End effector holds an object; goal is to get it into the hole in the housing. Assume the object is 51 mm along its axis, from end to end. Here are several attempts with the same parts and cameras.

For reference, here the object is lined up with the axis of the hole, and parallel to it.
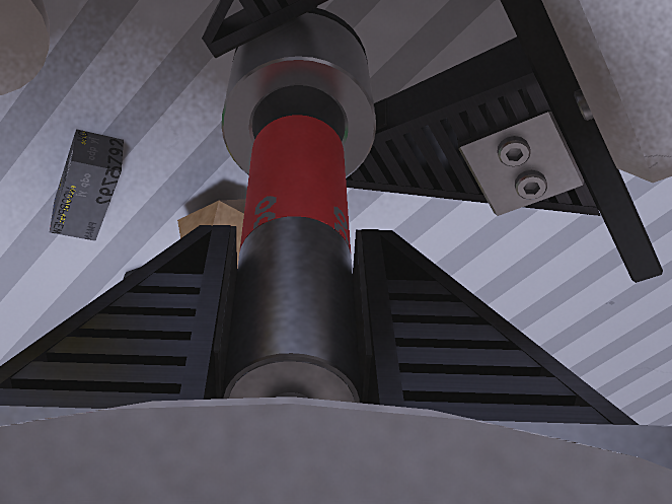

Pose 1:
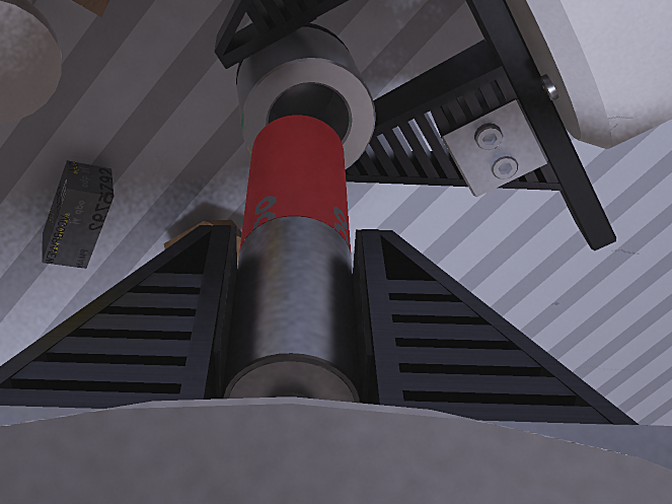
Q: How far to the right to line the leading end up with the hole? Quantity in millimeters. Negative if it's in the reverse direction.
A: 3.3
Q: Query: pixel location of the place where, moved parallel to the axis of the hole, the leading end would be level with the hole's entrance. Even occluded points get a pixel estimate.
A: (282, 93)
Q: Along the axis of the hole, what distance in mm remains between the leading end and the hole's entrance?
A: 25.4 mm

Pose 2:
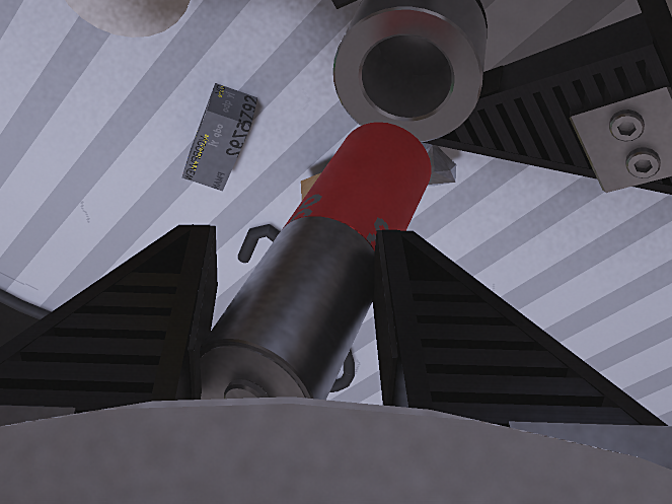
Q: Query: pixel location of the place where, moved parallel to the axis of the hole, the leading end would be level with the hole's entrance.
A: (401, 105)
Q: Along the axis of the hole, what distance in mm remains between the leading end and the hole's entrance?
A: 19.8 mm

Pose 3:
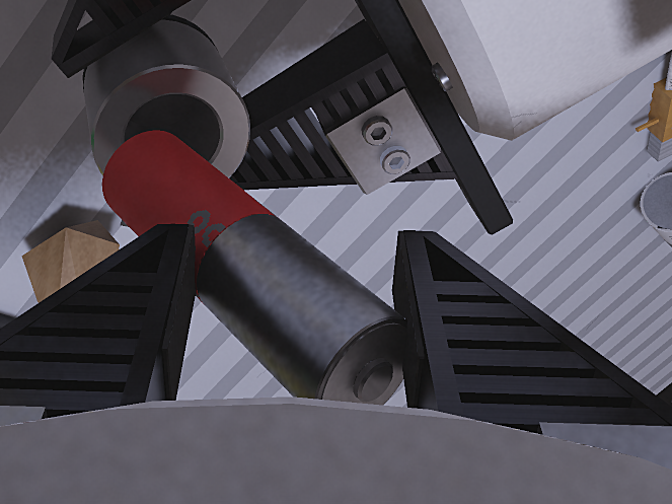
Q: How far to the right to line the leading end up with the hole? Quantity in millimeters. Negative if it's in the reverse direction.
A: 5.5
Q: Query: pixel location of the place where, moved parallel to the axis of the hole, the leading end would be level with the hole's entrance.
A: (138, 146)
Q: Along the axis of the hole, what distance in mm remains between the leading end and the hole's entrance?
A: 8.3 mm

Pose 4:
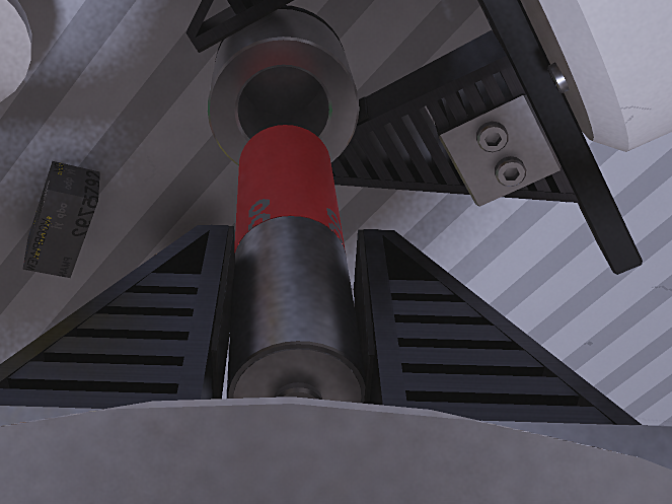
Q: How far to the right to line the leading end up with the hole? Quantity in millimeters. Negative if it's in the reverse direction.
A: 0.3
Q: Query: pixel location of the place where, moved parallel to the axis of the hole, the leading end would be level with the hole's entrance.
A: (283, 136)
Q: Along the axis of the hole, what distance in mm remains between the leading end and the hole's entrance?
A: 11.6 mm

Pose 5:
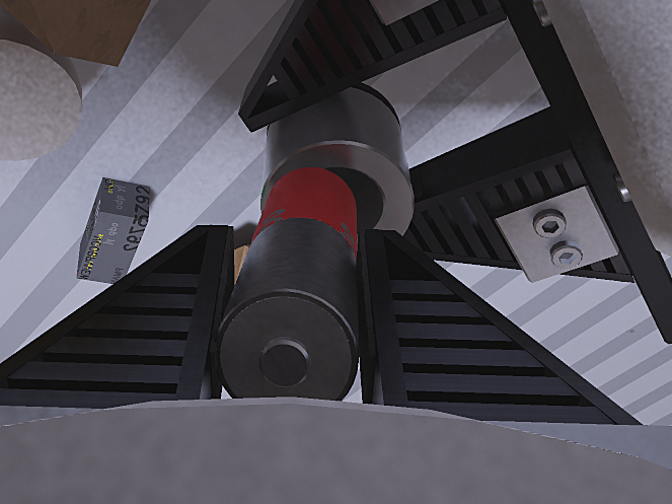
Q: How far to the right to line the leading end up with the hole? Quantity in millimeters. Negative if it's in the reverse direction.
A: 4.2
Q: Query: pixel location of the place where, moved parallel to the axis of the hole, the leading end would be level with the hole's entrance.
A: (311, 193)
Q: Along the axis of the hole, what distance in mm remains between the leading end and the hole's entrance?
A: 4.8 mm

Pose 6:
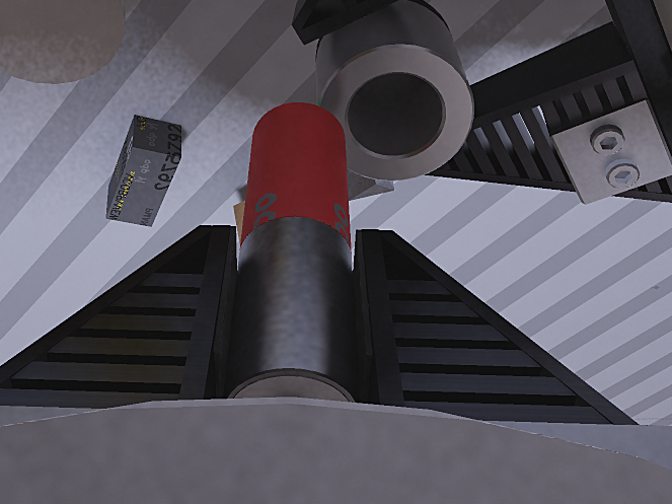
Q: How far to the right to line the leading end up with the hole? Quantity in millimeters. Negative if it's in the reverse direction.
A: 15.4
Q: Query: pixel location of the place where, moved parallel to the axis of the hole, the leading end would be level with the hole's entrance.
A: (299, 115)
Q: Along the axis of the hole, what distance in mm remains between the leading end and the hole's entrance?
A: 7.7 mm

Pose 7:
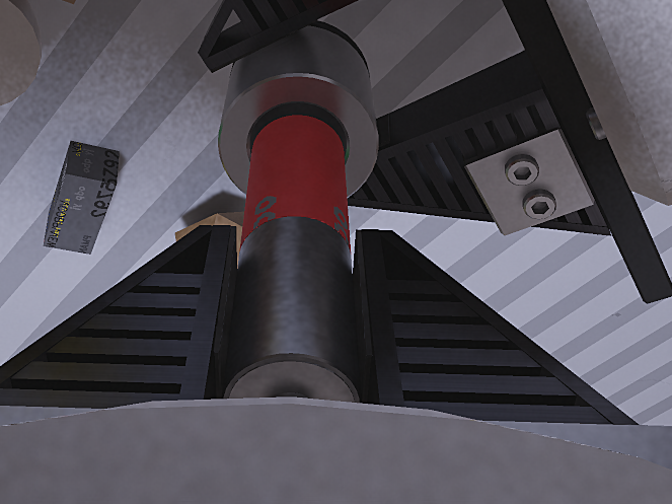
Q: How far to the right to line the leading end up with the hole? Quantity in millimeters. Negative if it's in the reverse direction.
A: 0.0
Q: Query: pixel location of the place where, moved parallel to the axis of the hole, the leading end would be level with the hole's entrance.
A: (298, 147)
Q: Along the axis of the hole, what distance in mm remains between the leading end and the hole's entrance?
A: 2.2 mm
